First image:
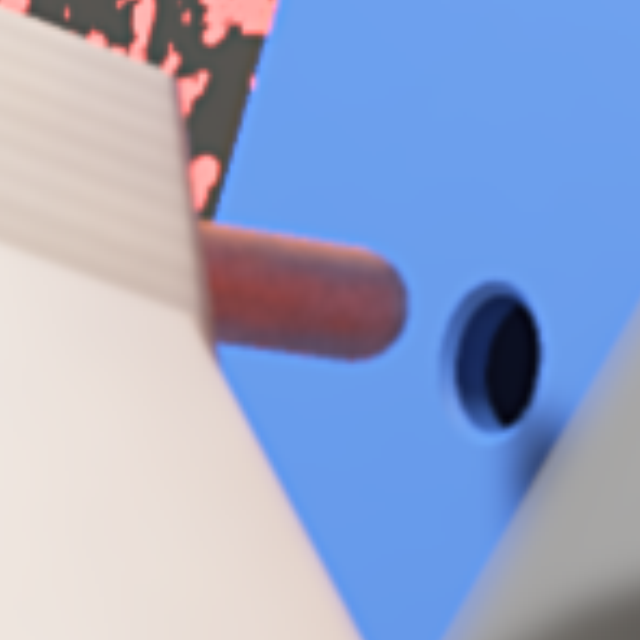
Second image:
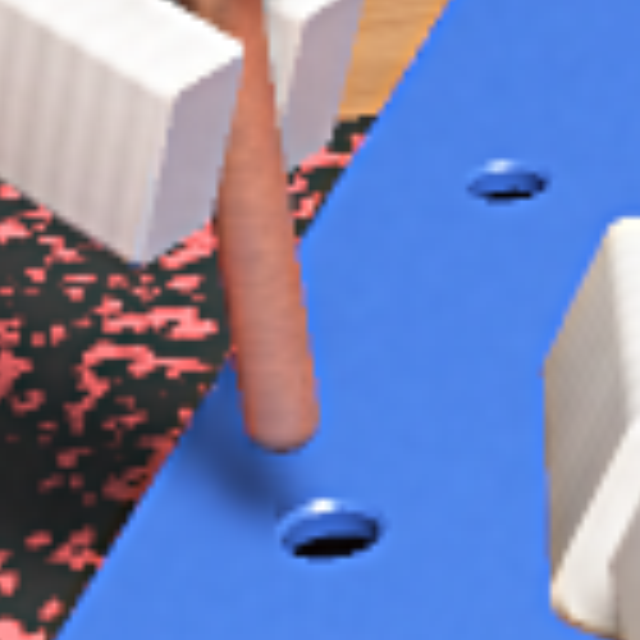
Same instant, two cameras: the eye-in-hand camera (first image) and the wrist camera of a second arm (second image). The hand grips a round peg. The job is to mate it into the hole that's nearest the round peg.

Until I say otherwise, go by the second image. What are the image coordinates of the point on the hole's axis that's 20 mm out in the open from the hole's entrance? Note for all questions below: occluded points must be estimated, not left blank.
(302, 291)

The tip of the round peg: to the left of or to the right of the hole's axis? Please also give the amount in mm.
left, 2.5 mm

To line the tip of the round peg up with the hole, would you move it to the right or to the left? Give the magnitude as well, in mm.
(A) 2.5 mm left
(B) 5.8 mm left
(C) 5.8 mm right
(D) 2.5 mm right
D

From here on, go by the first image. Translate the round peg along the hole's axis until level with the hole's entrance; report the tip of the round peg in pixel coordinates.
(521, 332)

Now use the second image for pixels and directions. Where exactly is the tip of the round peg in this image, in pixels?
(286, 448)

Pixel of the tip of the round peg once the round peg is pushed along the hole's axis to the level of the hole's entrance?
(298, 543)

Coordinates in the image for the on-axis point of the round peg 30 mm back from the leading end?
(229, 66)

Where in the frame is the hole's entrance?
(330, 528)

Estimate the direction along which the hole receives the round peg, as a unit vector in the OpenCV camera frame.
[0.03, 0.87, 0.49]

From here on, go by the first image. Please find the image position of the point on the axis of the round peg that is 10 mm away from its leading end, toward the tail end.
(233, 286)

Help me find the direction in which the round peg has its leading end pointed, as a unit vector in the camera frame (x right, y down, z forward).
[0.80, 0.24, 0.54]

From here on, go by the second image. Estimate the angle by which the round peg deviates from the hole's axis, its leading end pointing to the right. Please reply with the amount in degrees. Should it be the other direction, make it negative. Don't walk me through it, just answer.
1

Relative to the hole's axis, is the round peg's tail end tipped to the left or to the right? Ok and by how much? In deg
left, 1 deg

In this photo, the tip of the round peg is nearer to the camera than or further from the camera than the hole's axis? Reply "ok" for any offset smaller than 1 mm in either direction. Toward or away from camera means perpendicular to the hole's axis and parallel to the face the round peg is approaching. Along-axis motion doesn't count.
nearer

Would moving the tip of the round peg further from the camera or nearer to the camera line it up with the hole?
further

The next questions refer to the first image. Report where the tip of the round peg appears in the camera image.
(396, 311)

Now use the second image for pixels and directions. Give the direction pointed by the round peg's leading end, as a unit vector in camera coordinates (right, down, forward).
[0.05, 0.87, 0.48]

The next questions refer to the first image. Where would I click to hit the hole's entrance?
(489, 362)

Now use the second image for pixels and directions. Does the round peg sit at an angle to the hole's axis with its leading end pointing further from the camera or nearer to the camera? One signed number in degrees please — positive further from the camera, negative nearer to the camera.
-1

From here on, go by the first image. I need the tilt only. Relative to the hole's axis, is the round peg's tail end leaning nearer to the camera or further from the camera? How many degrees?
nearer, 1 deg

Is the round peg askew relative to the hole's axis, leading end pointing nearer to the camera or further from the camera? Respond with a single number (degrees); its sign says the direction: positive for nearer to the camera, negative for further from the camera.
-1
